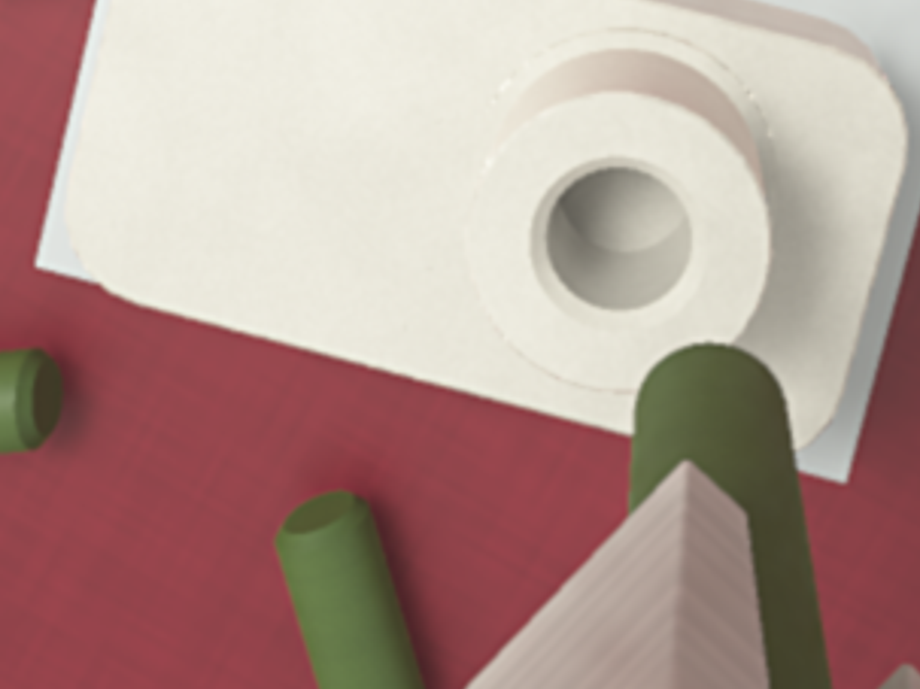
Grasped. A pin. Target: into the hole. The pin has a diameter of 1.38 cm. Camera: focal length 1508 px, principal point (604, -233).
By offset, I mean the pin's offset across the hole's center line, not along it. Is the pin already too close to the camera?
No
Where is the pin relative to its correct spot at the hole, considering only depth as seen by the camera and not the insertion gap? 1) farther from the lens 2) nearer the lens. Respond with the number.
1
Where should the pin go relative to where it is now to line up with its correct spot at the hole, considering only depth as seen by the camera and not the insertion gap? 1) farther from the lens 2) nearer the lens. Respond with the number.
2
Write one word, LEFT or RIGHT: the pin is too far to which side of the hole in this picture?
RIGHT
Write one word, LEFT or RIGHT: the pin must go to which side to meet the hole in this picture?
LEFT
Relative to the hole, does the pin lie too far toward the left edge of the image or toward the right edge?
It lies too far toward the right edge.
